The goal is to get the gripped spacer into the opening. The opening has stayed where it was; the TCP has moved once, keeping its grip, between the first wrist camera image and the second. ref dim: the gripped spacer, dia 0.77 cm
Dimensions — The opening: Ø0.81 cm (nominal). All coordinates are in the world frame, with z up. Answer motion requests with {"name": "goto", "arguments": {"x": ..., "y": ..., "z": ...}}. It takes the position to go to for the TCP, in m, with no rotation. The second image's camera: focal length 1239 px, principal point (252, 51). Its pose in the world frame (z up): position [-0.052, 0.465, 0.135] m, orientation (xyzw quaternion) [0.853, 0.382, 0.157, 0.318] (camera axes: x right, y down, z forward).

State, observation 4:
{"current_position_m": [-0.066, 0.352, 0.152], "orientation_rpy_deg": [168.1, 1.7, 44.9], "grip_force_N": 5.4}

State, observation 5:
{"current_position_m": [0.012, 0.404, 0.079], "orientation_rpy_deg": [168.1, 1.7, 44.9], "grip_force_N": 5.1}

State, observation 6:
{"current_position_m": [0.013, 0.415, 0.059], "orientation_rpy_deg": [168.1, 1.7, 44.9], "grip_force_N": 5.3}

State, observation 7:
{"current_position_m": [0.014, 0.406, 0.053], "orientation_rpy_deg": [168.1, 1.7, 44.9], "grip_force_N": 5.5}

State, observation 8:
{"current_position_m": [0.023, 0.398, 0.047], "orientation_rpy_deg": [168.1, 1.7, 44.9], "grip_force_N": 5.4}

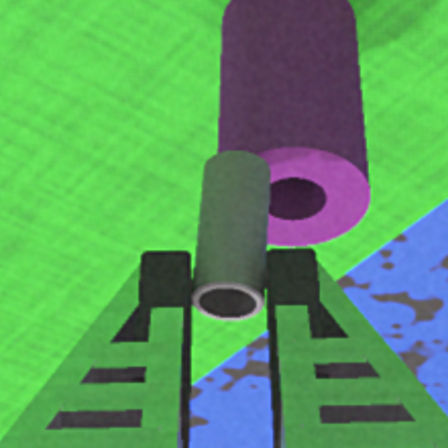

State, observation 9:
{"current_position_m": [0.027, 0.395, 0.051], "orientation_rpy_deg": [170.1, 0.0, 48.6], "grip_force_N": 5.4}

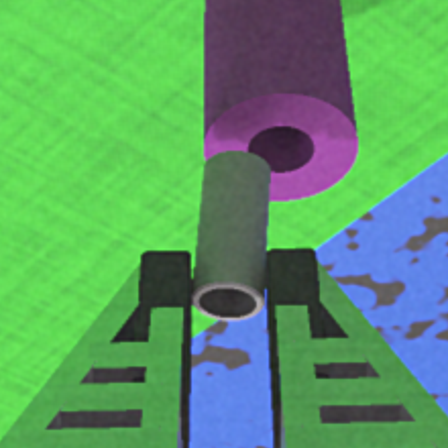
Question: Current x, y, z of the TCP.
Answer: [0.027, 0.395, 0.051]
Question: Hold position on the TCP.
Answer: {"name": "goto", "arguments": {"x": 0.027, "y": 0.395, "z": 0.051}}
